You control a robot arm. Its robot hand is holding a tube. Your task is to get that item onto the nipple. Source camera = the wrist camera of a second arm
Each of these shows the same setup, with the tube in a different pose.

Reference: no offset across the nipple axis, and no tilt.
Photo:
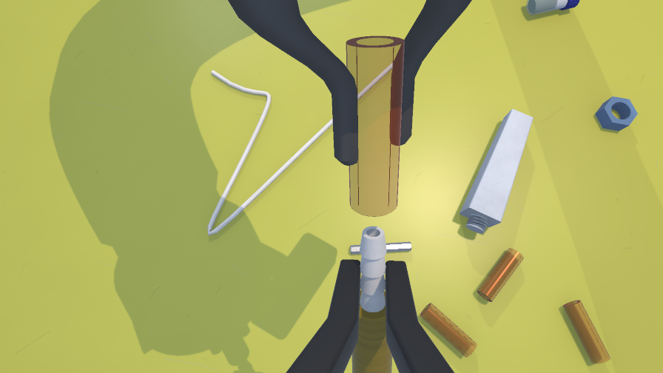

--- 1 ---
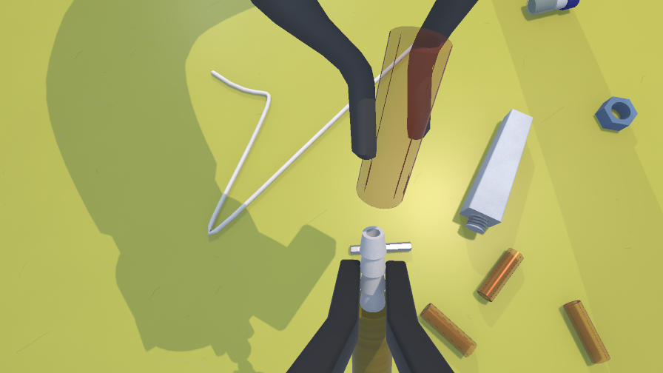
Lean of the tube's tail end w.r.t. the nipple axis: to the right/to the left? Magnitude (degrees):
Right, 10 degrees

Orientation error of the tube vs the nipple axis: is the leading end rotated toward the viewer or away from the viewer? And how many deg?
Away, 11 degrees

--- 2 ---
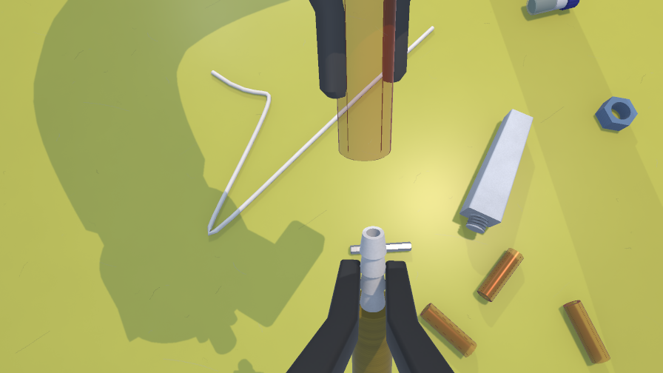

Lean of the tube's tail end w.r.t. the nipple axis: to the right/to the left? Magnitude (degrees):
0 degrees

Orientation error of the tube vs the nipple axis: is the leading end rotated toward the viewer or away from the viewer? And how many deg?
0 degrees
